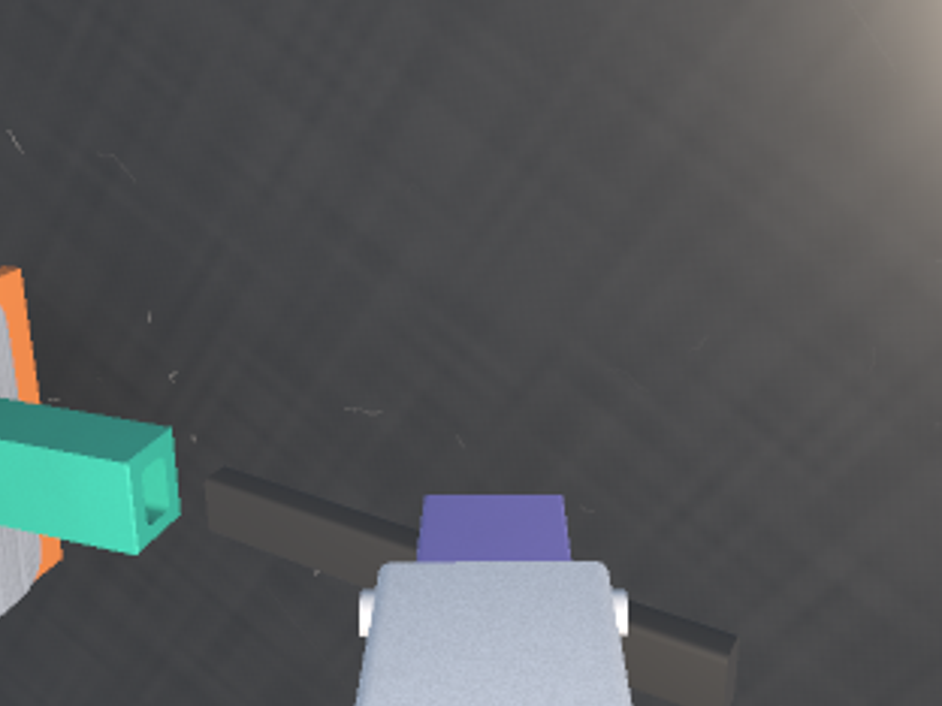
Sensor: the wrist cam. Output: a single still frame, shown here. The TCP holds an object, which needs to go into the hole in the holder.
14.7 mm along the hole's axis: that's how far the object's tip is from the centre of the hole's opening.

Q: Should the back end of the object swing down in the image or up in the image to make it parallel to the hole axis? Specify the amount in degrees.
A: Up, 6 deg
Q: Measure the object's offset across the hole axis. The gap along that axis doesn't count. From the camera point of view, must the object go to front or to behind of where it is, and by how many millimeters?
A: To behind, 4.0 mm
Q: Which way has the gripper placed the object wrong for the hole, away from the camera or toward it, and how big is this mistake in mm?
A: Toward the camera, 4.0 mm.
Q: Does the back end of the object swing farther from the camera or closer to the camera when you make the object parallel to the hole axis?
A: Farther
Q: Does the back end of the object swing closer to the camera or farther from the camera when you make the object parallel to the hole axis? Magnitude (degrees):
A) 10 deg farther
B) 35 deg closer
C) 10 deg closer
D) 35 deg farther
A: A
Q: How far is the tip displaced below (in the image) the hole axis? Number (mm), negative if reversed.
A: -0.7
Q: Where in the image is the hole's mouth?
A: (155, 490)
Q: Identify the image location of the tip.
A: (218, 498)
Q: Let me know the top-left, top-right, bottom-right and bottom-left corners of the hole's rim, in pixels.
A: (141, 471), (163, 453), (169, 508), (147, 528)
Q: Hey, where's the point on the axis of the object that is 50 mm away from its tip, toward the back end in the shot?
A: (470, 587)
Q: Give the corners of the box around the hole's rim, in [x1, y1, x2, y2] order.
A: [141, 453, 169, 528]
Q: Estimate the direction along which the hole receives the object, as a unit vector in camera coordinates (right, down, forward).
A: [-0.96, -0.11, 0.27]
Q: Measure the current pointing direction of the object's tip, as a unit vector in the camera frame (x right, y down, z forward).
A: [-0.88, -0.15, 0.45]
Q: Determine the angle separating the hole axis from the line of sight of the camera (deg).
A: 58 deg
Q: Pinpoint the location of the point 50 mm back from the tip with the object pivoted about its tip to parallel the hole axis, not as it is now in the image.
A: (497, 553)
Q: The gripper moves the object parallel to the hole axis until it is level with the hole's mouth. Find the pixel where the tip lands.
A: (144, 484)
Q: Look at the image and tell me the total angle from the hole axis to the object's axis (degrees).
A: 12 deg
